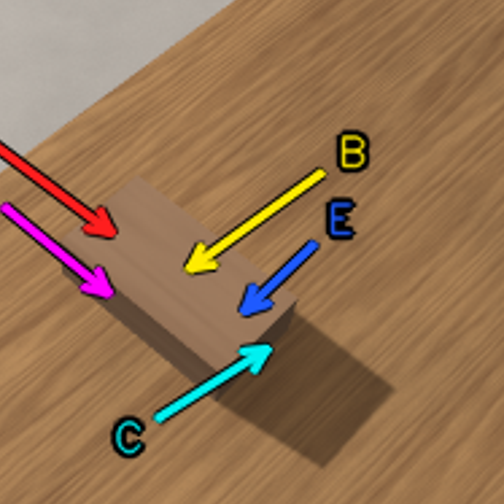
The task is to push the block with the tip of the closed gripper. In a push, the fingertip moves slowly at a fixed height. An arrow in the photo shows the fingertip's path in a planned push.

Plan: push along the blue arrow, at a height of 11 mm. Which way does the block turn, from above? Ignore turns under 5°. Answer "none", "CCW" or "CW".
CW
